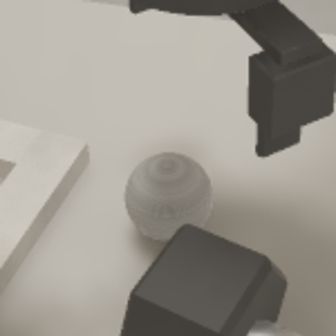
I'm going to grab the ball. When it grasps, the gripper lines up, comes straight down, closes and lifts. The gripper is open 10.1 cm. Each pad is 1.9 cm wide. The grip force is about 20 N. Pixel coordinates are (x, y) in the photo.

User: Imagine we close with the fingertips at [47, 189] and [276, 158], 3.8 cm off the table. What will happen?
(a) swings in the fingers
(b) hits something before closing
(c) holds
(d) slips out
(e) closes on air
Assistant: d
